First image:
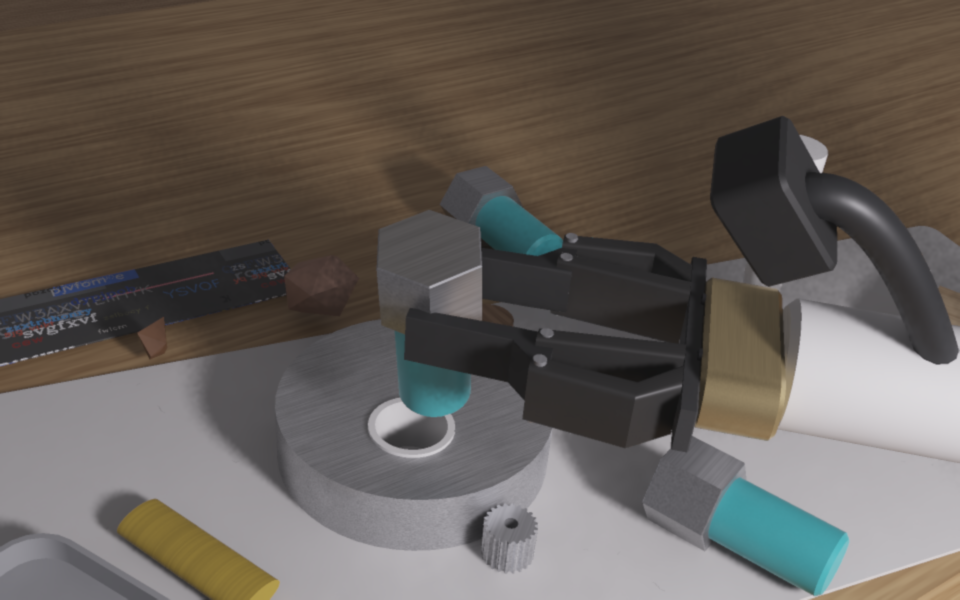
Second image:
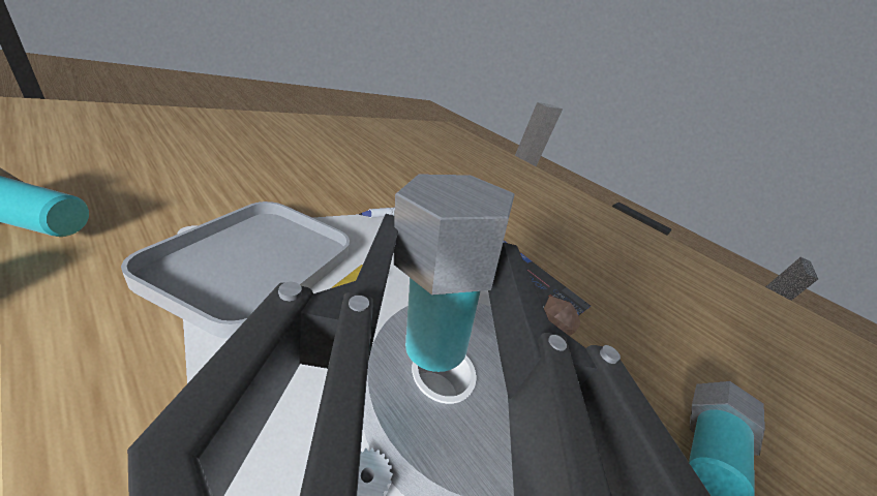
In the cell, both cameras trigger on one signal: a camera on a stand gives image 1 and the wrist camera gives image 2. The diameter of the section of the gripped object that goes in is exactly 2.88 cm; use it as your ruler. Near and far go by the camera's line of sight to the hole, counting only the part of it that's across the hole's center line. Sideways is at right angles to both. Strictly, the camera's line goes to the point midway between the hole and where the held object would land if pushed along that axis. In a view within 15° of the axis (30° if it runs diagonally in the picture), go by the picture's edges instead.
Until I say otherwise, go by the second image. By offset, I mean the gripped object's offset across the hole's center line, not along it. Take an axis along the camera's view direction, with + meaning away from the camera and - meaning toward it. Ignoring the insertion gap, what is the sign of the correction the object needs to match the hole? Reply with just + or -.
+
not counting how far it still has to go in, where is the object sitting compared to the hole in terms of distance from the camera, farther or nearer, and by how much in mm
nearer, 15.7 mm
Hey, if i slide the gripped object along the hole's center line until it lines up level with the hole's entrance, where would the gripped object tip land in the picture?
(420, 385)
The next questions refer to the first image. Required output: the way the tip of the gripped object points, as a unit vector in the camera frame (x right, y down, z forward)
[0.00, 0.72, 0.69]
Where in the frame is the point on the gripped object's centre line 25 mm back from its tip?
(433, 349)
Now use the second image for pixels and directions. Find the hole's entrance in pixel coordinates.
(444, 370)
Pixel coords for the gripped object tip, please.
(436, 348)
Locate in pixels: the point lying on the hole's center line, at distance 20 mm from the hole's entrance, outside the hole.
(455, 348)
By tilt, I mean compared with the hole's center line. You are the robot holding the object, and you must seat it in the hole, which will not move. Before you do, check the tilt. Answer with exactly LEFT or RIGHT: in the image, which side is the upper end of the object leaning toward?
LEFT
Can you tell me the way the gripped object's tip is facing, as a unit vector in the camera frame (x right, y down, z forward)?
[-0.10, 0.83, 0.55]
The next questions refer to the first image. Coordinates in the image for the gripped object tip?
(435, 392)
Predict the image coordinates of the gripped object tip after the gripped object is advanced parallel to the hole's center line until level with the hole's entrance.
(431, 450)
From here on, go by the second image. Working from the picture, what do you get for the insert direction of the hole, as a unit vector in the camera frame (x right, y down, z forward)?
[-0.26, 0.78, 0.56]
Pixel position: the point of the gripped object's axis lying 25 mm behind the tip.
(441, 309)
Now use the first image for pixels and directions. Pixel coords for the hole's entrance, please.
(411, 424)
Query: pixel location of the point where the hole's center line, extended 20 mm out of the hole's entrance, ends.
(413, 389)
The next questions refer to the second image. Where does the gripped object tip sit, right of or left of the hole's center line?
Left
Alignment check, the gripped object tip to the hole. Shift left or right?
Right
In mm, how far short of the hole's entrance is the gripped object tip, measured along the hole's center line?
31.8 mm
